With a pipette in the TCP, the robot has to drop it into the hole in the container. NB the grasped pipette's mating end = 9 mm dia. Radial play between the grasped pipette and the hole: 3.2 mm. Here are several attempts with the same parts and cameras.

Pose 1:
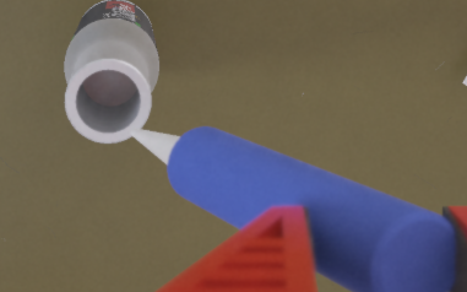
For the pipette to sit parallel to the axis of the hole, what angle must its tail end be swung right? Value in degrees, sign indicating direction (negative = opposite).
-20.3
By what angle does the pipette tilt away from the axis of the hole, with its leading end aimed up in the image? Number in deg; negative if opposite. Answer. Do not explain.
-0.6
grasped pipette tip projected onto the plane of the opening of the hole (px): (133, 123)
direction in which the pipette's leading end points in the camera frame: [-0.47, -0.10, 0.88]

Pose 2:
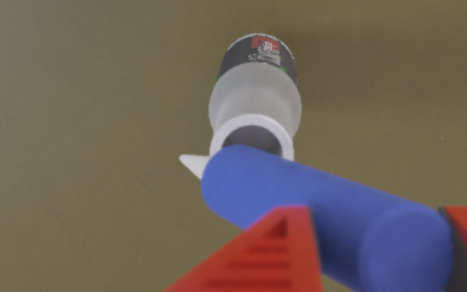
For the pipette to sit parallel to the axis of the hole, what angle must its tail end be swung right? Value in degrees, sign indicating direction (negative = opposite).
-21.0
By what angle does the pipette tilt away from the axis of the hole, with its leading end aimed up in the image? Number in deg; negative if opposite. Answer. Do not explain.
-5.2
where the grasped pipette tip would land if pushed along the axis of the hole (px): (186, 150)
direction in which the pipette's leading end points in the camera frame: [-0.36, -0.03, 0.93]

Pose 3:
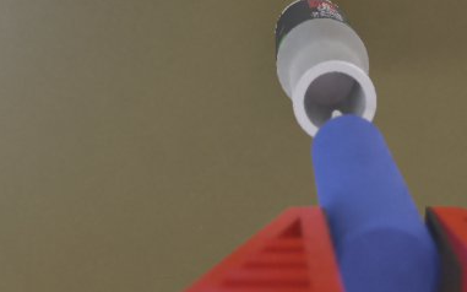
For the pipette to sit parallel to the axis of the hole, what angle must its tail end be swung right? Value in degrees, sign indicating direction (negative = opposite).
0.0
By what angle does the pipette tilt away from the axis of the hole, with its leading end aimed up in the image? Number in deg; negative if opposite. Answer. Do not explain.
0.0
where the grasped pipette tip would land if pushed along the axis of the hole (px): (334, 109)
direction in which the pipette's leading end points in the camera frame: [0.00, -0.14, 0.99]

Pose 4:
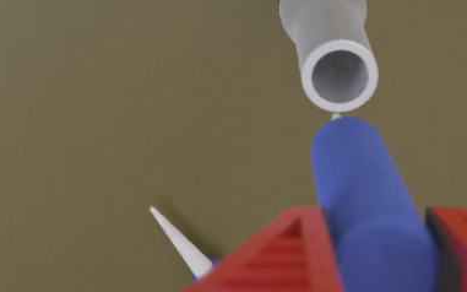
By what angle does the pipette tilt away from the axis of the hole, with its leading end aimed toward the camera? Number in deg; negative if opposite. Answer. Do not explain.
-12.3
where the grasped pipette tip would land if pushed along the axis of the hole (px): (326, 74)
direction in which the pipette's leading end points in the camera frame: [0.00, -0.13, 0.99]

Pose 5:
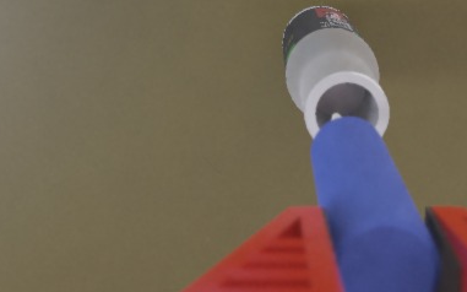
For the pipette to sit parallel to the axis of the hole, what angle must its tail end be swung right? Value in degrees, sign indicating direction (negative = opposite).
0.0
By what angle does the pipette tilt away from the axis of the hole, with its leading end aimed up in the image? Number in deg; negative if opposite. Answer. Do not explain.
0.0
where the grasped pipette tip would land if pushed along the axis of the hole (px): (335, 115)
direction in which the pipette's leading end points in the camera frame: [0.00, -0.13, 0.99]

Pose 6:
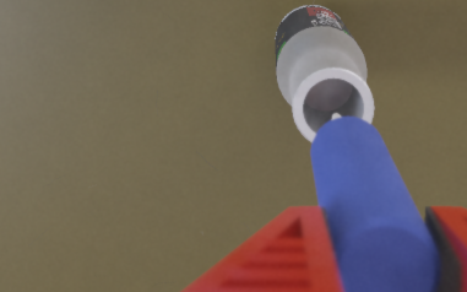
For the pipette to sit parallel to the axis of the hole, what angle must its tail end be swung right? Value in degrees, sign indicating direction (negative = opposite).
0.0
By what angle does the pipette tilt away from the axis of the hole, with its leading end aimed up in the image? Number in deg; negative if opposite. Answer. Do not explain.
0.0
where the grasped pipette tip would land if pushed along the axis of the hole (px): (333, 108)
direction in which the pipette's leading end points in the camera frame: [0.00, -0.13, 0.99]

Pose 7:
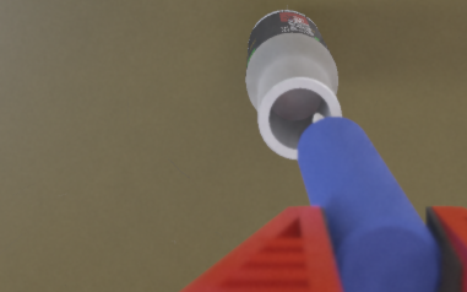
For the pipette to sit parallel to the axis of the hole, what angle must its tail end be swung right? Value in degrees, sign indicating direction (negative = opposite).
-1.9
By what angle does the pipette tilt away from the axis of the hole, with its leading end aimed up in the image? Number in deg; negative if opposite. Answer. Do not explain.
0.0
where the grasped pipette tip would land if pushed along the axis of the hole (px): (316, 113)
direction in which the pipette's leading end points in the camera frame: [-0.04, -0.13, 0.99]

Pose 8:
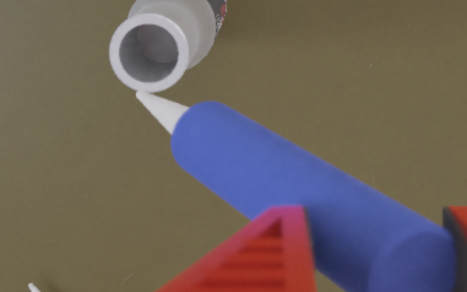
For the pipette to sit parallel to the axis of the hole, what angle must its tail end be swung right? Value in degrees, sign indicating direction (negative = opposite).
-26.9
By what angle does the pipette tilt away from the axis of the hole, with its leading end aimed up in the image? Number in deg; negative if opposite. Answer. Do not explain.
4.4
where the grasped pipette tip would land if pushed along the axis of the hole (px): (154, 74)
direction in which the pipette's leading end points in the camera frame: [-0.45, -0.19, 0.87]
